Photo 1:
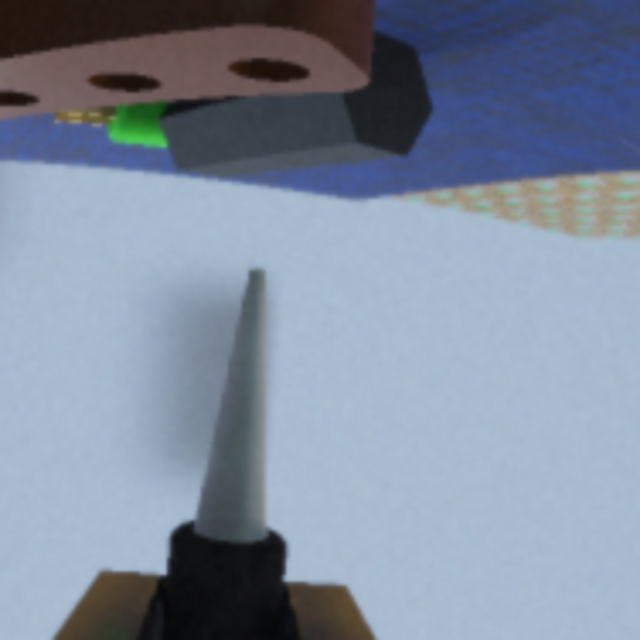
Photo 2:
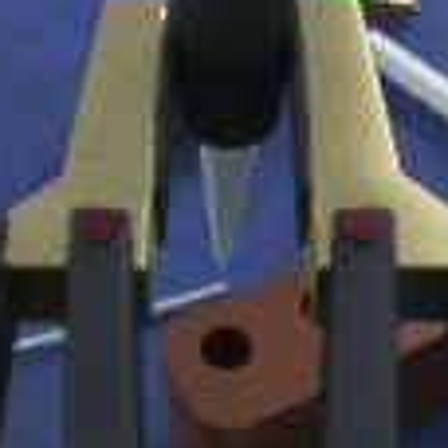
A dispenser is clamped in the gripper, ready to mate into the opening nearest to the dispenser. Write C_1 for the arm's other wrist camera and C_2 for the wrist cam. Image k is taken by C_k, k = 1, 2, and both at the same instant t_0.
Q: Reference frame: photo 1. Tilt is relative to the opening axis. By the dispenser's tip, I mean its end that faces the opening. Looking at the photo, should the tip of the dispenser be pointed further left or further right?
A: It should be pointed further left.
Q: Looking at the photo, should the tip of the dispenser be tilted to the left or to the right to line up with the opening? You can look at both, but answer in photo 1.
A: To the left.
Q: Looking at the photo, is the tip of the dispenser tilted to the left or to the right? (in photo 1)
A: To the right.
